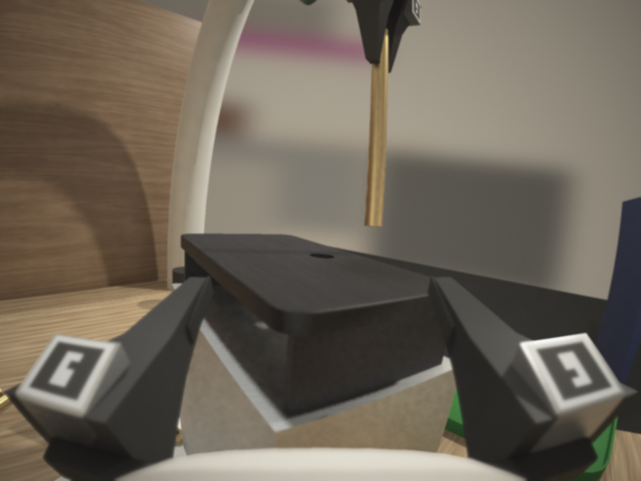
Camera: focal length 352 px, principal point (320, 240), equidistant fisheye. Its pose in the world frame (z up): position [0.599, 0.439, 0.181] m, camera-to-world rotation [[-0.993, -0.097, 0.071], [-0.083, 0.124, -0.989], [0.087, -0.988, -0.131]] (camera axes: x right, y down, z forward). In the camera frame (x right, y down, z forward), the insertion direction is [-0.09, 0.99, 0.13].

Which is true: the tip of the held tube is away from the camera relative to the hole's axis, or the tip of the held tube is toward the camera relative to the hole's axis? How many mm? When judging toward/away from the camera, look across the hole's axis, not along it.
Unclear from this view: probably between 13.0 mm away and 24.0 mm away. A closer look or another angle would help.
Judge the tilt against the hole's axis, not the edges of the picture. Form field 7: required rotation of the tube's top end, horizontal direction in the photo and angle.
Right, 2°
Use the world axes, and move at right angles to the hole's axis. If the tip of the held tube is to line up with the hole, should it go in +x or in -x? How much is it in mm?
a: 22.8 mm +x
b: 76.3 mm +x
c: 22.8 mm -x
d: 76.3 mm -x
a
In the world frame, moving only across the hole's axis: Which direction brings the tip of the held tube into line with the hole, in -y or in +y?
+y
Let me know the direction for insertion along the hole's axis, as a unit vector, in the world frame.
[0.00, 0.00, -1.00]
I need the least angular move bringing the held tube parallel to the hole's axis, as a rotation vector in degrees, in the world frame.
[-7, -2, 0]
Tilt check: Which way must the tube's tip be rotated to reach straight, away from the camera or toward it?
The tip must be rotated 7° away from the camera.
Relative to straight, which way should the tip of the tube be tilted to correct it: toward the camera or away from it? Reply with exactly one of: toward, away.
away
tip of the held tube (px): (373, 226)
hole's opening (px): (322, 255)
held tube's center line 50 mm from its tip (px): (378, 130)
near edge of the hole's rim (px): (321, 258)
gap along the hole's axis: 13.7 mm
